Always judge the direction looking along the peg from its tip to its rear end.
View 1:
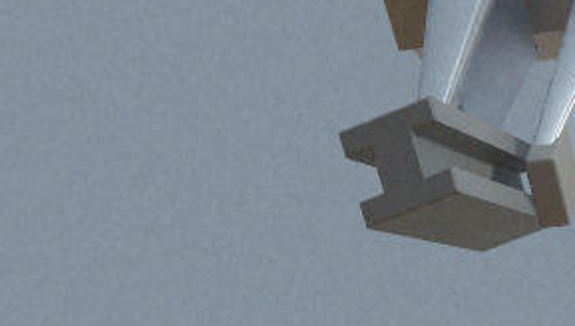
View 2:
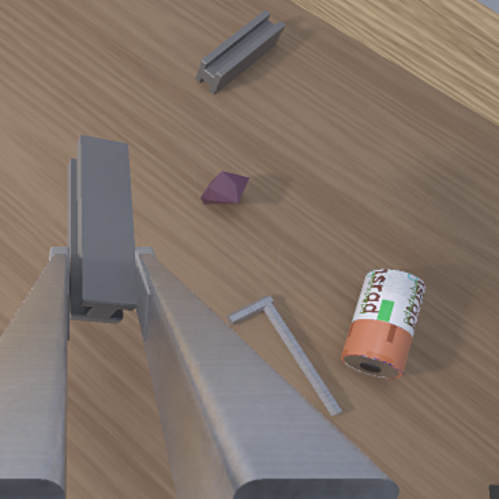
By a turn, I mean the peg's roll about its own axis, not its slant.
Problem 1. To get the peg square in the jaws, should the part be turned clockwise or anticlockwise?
clockwise
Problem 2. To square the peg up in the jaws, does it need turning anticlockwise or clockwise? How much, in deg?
clockwise, 15°
